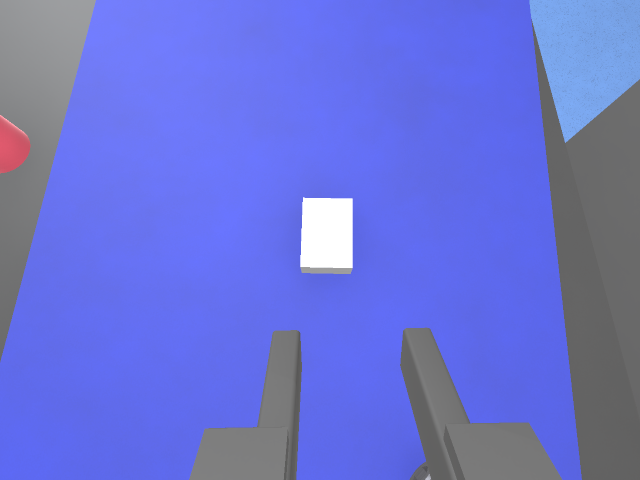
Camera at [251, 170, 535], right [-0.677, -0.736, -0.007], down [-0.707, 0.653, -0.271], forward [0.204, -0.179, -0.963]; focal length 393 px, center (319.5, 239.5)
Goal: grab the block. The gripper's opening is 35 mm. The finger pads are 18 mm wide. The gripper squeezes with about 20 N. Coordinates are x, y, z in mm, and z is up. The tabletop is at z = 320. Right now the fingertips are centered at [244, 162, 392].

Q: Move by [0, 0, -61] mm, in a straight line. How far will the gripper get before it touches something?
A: All the way

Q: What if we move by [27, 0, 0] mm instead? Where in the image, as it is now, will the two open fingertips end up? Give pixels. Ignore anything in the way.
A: [252, 294] and [348, 292]

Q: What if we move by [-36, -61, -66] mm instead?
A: [440, 320] and [508, 319]

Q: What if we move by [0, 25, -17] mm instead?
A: [254, 397] and [346, 395]

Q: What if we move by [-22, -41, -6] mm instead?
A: [423, 316] and [517, 314]

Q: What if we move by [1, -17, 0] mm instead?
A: [333, 314] and [431, 312]

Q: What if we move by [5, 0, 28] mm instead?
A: [283, 335] and [406, 333]

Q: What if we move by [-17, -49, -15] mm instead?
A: [422, 296] and [510, 294]
